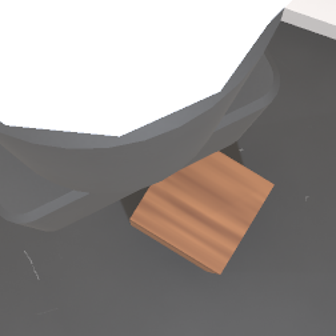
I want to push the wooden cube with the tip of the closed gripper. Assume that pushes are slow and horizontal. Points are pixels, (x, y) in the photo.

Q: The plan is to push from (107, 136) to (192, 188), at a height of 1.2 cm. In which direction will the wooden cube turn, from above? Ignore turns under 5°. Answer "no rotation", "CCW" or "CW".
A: CW
